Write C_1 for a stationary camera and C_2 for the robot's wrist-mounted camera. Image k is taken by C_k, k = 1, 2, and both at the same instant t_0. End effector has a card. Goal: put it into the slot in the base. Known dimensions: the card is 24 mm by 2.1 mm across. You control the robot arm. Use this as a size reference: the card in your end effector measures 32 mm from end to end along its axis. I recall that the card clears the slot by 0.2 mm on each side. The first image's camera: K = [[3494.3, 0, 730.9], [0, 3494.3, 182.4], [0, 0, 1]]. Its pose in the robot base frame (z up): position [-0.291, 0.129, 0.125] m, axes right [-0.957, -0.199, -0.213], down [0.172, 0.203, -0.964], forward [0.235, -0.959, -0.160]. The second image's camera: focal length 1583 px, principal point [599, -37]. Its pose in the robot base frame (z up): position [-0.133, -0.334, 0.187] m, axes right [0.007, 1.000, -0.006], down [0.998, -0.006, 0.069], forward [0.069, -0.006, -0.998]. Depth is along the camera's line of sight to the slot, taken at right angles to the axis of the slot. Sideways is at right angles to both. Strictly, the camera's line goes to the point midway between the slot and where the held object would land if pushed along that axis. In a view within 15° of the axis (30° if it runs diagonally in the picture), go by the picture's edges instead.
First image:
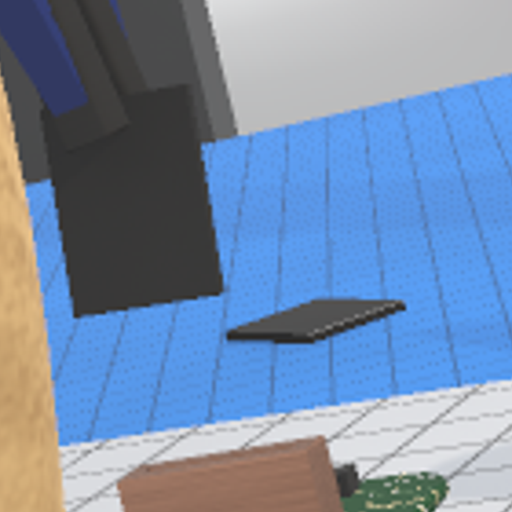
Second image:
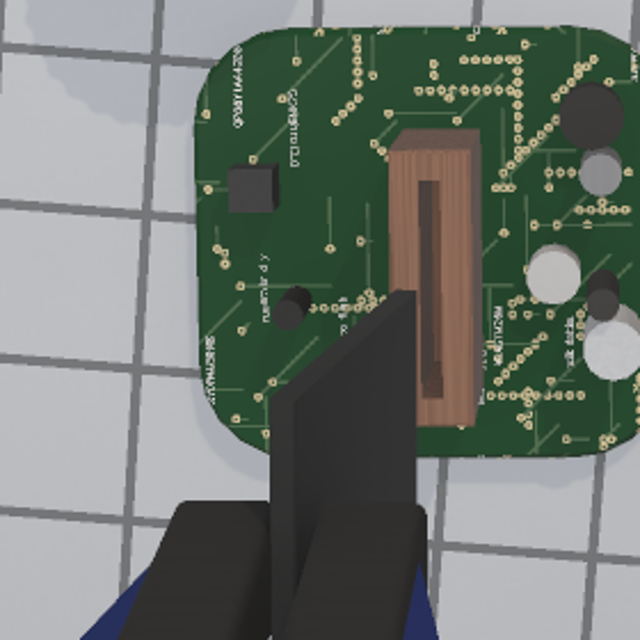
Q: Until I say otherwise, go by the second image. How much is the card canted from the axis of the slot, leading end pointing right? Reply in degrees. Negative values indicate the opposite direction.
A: 9
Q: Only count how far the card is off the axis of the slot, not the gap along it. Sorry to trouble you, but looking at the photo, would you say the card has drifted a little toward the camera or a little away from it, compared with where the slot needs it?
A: away
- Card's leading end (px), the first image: [149, 306]
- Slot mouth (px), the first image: [220, 458]
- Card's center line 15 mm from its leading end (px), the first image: [133, 208]
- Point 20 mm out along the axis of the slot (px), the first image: [189, 331]
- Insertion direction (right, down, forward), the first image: [0.21, 0.96, 0.16]
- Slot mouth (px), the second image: [430, 290]
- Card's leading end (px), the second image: [406, 414]
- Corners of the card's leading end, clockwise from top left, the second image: [396, 288], [417, 289], [417, 540], [396, 538]
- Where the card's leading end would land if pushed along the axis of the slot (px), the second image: [435, 335]
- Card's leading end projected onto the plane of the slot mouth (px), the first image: [188, 464]
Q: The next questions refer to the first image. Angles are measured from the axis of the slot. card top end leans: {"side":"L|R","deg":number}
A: {"side":"R","deg":5}
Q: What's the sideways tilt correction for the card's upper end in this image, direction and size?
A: Left, 5°
